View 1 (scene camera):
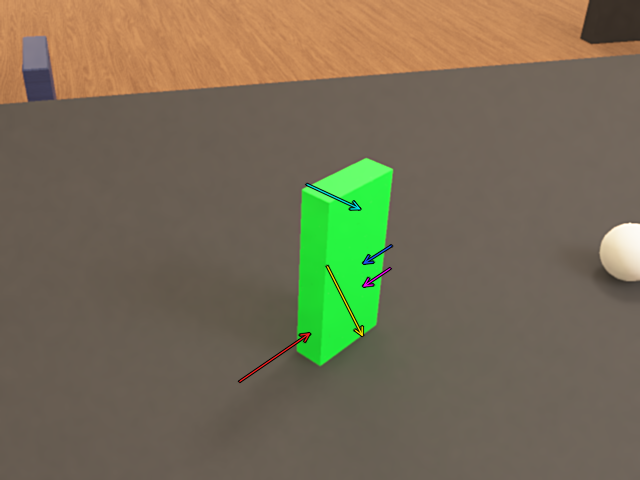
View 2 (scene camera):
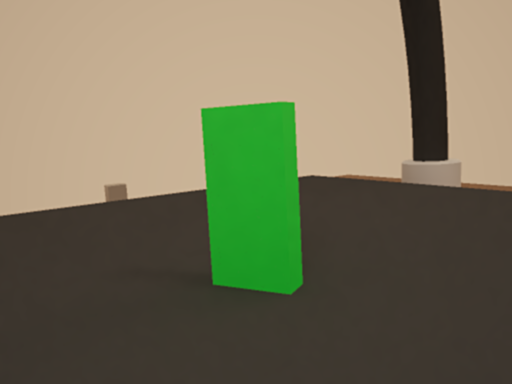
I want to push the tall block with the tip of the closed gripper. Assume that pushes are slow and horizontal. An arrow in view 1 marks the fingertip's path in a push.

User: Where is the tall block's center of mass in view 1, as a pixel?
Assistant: (342, 264)

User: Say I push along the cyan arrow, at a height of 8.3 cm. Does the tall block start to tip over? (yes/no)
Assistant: yes
